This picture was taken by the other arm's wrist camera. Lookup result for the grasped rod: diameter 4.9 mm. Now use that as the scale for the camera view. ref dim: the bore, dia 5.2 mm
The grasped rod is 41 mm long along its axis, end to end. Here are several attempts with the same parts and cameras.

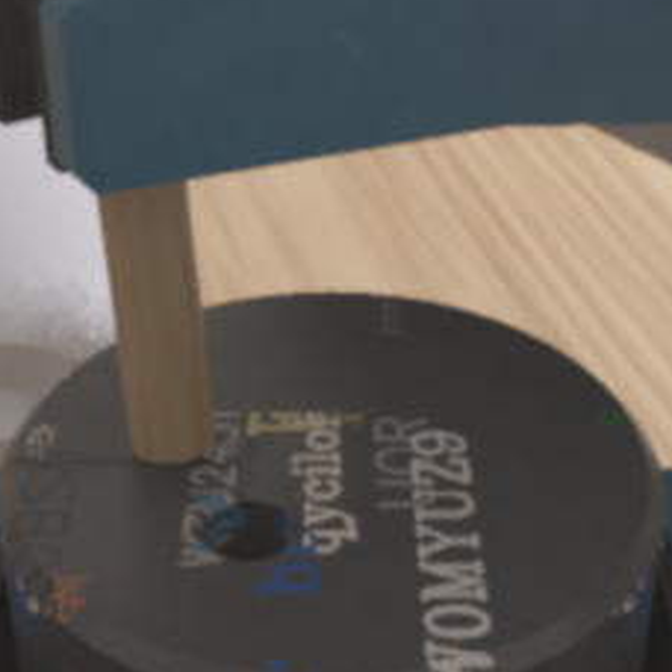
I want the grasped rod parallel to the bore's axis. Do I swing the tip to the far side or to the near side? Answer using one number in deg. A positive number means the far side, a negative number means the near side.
5

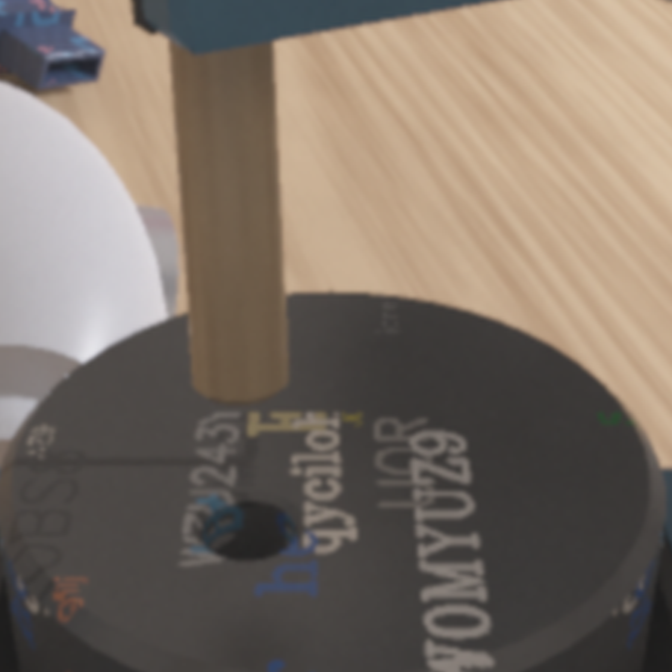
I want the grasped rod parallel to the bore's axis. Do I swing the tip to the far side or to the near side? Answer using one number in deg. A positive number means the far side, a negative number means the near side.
8

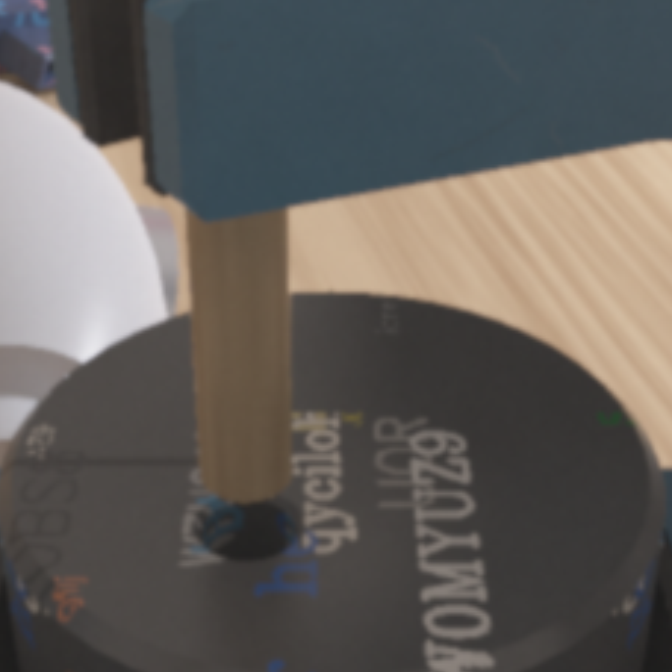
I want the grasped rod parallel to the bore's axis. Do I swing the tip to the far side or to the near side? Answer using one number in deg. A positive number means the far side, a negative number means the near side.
0

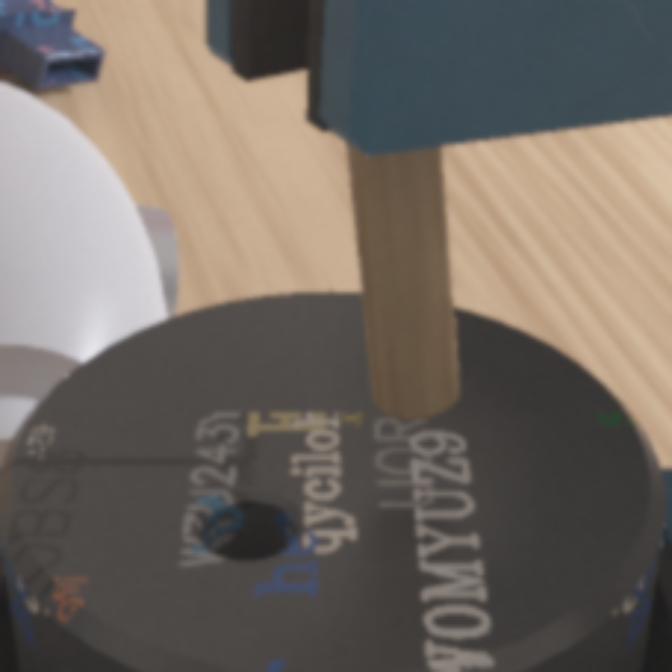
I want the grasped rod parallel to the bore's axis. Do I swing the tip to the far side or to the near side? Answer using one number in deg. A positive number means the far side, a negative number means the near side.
1
